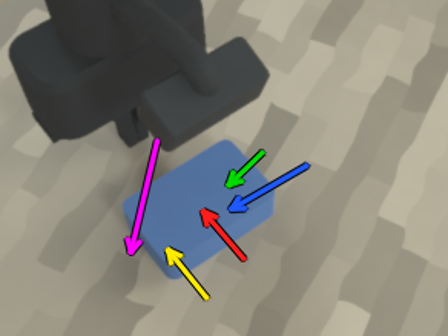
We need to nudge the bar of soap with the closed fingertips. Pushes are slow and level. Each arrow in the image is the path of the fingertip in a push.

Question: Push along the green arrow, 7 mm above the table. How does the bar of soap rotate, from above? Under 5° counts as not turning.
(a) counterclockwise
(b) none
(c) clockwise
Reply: b
